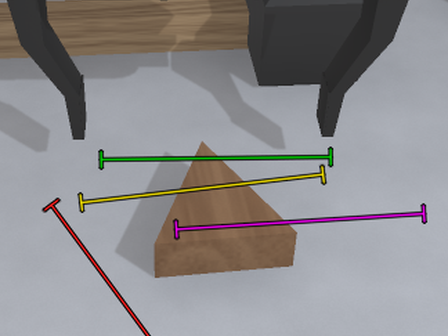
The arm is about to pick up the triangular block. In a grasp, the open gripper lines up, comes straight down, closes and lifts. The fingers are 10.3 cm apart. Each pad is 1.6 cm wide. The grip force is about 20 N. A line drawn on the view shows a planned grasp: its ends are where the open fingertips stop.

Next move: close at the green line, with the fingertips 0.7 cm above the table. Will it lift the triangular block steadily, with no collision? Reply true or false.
true
